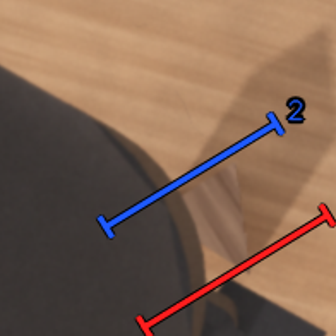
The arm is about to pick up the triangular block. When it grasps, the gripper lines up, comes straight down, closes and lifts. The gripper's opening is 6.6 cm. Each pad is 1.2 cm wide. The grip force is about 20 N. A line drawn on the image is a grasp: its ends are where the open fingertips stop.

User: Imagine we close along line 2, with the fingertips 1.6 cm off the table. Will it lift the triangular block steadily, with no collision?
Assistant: Yes
